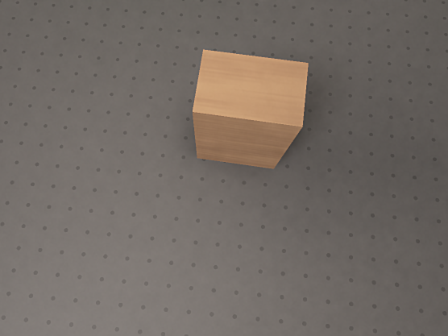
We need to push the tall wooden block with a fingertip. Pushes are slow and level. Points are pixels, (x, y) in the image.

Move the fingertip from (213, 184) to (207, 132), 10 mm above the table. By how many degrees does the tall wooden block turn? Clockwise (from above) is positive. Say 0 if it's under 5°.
31
